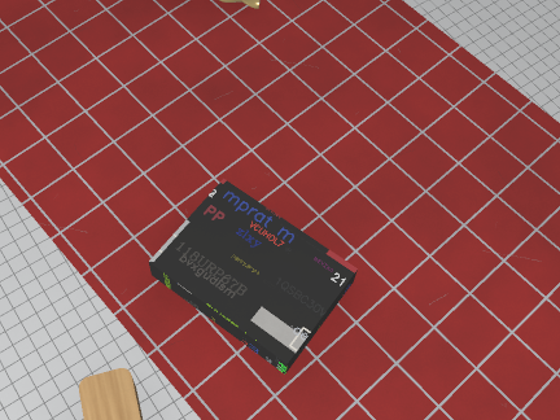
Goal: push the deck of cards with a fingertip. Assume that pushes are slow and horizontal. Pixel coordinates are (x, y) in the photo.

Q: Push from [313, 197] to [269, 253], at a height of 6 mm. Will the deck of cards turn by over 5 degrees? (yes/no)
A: no
